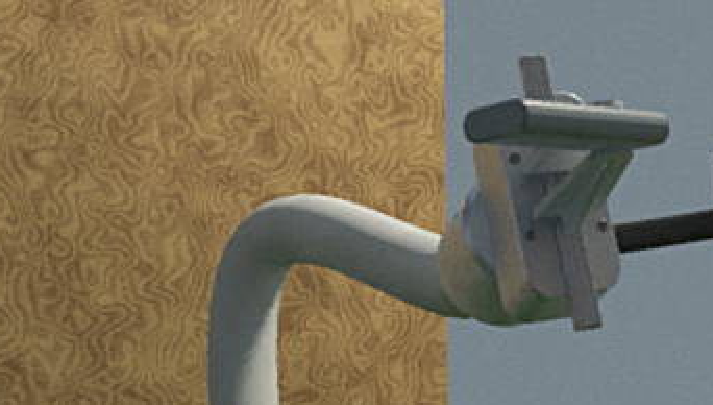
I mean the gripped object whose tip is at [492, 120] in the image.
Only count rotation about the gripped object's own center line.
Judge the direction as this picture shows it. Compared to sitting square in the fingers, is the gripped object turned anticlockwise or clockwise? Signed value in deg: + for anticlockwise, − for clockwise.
-10

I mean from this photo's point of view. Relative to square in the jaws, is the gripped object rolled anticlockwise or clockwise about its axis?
Clockwise
